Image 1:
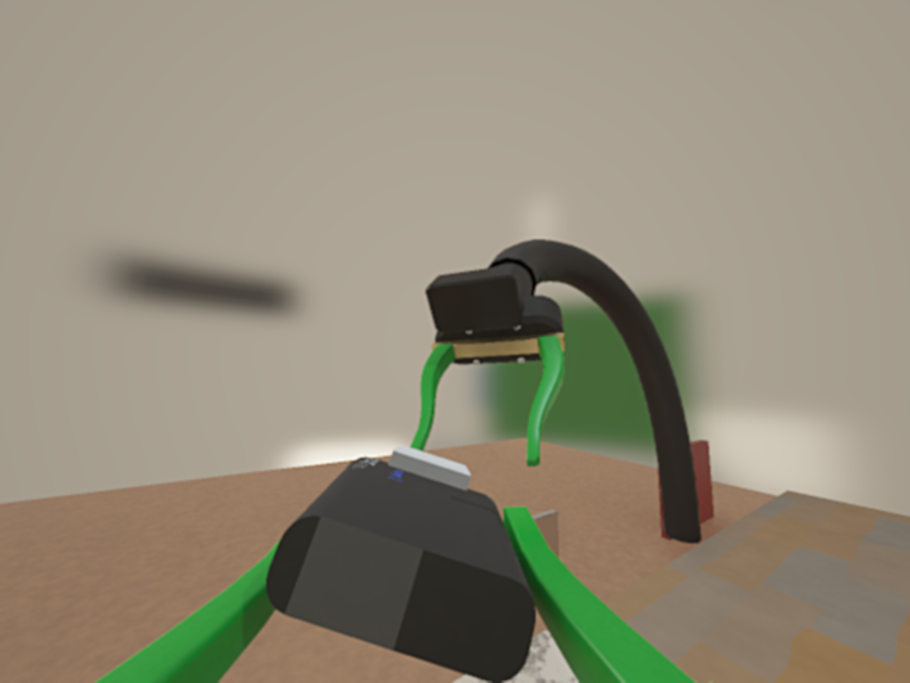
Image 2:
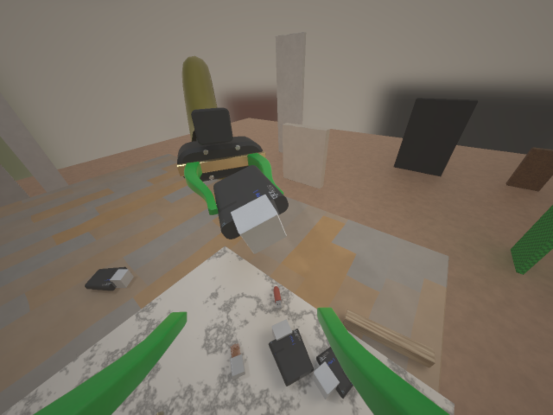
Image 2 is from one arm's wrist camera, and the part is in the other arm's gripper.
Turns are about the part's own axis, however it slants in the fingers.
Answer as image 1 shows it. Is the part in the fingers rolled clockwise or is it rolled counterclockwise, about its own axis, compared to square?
clockwise
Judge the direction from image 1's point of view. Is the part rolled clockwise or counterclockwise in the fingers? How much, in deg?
clockwise, 19°
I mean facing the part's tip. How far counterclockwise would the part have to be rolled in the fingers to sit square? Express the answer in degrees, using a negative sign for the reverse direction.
-19
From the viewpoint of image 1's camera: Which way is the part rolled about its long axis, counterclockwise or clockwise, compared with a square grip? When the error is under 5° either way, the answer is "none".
clockwise
